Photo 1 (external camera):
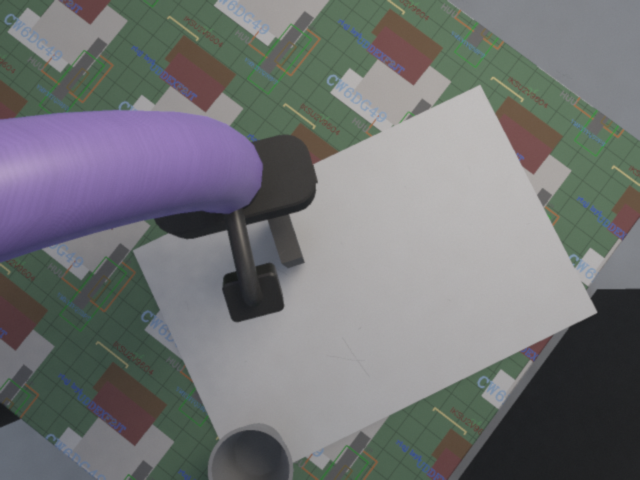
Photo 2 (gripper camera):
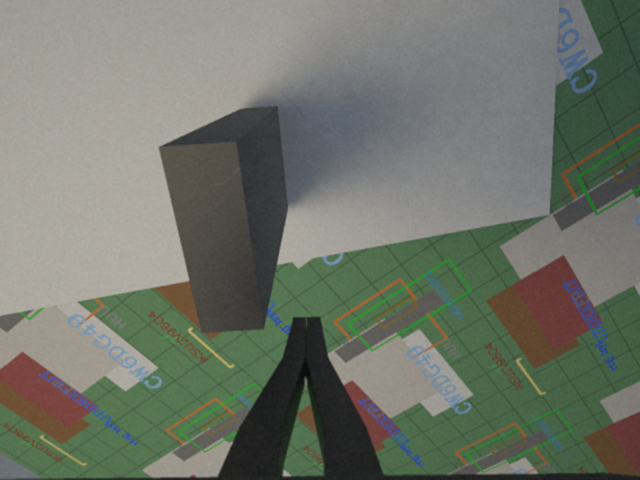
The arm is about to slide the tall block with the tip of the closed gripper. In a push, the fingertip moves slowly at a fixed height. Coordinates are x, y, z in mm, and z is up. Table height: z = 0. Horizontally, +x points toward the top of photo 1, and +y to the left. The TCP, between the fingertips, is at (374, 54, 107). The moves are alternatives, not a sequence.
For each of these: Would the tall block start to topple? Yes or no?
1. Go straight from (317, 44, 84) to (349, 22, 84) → Yes
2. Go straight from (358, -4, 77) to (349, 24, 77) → Yes
